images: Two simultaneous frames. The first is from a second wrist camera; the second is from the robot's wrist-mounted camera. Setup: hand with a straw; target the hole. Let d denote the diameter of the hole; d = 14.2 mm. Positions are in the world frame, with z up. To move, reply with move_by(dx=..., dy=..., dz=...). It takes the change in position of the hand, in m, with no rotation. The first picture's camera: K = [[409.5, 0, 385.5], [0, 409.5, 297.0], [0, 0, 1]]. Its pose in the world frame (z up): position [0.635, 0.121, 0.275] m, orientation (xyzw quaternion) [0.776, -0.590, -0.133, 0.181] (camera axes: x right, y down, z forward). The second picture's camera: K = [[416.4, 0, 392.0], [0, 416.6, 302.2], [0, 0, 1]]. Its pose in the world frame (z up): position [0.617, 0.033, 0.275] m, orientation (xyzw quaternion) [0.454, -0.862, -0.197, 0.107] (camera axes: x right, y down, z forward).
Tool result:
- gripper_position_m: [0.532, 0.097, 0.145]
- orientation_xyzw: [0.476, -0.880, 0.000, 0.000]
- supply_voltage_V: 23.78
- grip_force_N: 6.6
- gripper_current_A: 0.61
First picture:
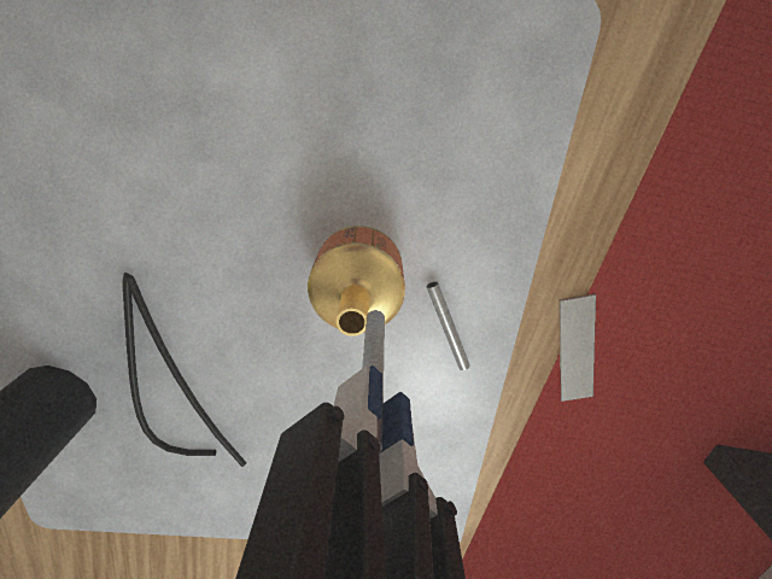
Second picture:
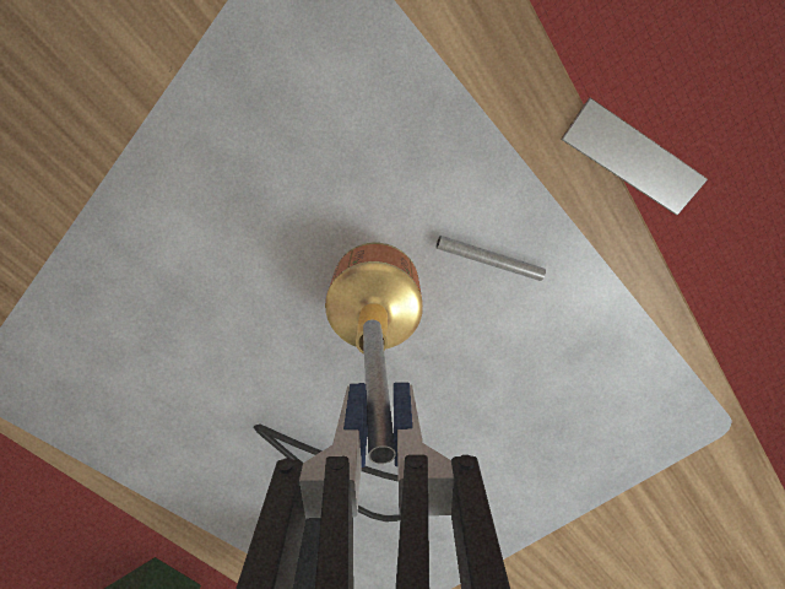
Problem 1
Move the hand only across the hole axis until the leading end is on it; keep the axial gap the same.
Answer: move_by(dx=-0.013, dy=0.010, dz=0.000)
